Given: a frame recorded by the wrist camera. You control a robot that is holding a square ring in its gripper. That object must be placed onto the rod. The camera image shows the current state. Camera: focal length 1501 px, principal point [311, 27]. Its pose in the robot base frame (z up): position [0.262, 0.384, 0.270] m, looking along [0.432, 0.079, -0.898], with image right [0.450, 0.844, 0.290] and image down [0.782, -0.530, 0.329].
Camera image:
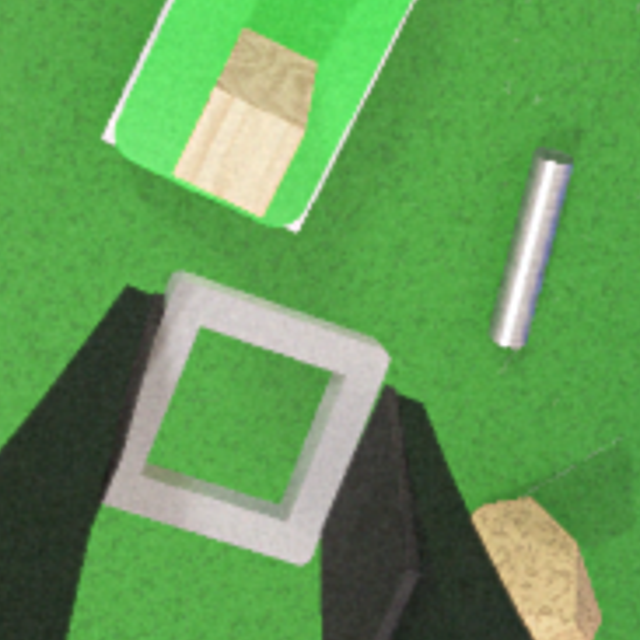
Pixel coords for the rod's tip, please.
[238, 153]
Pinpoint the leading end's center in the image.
[237, 410]
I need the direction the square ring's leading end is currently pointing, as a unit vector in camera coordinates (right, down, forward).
[-0.20, -0.09, 0.98]
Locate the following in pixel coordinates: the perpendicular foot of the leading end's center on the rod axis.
[172, 353]
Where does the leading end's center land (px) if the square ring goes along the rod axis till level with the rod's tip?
[282, 192]
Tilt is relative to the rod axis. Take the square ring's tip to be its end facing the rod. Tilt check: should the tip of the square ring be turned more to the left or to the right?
right
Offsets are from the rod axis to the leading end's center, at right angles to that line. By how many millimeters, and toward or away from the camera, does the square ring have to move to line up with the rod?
3.8 mm toward the camera.
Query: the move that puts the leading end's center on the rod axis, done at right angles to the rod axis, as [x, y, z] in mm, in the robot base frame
[-7.4, -2.3, -2.9]
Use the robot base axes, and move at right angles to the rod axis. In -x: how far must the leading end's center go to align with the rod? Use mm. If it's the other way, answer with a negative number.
+7.4
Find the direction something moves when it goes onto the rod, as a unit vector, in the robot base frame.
[0.30, 0.21, -0.93]
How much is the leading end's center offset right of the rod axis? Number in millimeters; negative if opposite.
+7.3
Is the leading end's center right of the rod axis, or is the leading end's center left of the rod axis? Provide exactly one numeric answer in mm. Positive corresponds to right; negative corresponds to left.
+7.3
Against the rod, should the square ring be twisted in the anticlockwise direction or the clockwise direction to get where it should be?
clockwise
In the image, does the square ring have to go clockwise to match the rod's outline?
Yes.
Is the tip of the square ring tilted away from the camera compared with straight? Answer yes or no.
yes
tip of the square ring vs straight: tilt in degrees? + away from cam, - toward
+8.9°
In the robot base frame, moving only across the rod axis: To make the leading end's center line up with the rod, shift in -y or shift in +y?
-y
